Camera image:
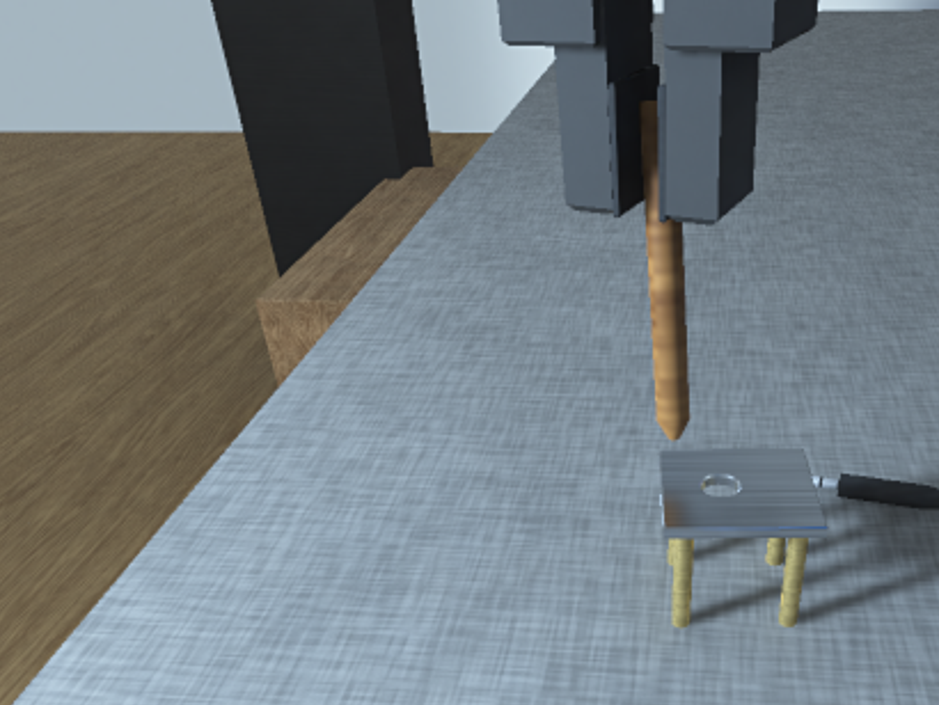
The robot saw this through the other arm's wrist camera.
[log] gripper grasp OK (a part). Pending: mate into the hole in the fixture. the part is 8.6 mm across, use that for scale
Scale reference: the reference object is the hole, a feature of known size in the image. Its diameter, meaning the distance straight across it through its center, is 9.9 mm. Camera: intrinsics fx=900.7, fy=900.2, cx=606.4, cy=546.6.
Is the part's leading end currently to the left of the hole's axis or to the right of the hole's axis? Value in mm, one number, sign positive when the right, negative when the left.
-13
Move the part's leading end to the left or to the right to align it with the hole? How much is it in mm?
right, 13 mm
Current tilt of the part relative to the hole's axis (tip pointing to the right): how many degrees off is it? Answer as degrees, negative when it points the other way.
4
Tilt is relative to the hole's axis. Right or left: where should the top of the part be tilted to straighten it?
right
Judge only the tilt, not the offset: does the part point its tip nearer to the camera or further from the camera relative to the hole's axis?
nearer
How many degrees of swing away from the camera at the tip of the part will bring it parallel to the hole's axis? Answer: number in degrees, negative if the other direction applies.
11
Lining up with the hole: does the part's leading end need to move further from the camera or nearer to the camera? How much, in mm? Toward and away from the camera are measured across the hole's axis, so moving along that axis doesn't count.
nearer, 7 mm
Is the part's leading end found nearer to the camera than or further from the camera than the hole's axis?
further
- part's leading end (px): x=674, y=438
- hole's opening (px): x=720, y=485
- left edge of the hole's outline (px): x=701, y=484
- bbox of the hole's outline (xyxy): [701, 475, 739, 496]
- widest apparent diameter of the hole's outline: 38 px
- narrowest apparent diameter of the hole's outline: 21 px
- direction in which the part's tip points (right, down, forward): [0.08, 0.90, 0.44]
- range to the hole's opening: 23.6 cm
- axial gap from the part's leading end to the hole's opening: 9 mm
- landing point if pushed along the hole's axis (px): x=673, y=468
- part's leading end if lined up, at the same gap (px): x=722, y=455
